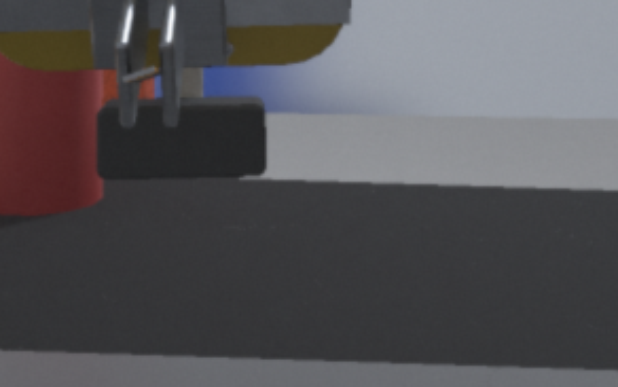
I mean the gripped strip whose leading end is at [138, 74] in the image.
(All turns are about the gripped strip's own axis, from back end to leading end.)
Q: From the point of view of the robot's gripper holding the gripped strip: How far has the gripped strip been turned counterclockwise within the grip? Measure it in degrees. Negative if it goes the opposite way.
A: -18
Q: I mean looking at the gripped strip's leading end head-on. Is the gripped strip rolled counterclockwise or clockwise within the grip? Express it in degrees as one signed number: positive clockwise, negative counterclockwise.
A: -18
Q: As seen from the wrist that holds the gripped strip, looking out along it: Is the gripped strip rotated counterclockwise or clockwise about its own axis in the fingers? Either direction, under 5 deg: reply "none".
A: Clockwise
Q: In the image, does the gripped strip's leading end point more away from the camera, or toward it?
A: Toward
